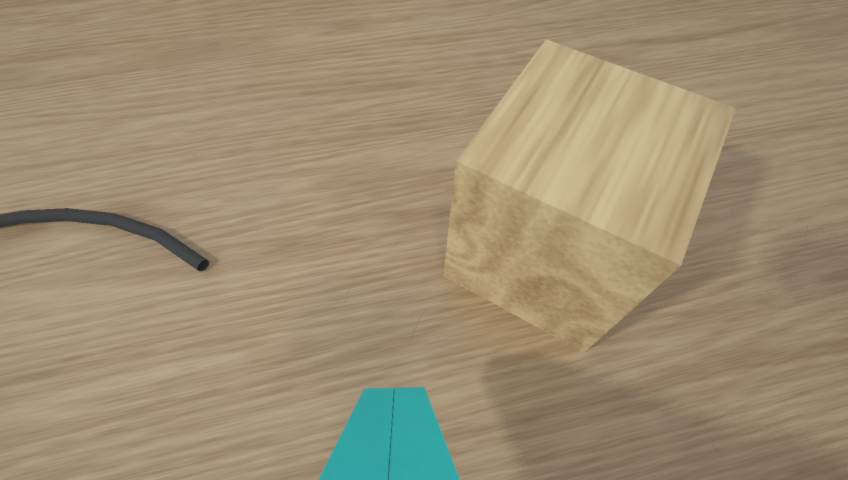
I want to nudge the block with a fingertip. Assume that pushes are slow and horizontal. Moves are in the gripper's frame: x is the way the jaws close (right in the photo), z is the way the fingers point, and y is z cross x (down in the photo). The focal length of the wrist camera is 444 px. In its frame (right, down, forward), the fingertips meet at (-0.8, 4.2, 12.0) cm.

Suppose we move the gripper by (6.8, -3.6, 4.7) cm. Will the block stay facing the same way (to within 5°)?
No.

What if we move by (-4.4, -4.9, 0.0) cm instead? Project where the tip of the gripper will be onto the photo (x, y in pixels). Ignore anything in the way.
(194, 231)

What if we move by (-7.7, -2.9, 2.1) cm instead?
(121, 274)

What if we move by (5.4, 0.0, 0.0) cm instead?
(591, 390)

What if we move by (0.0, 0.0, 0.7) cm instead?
(395, 378)
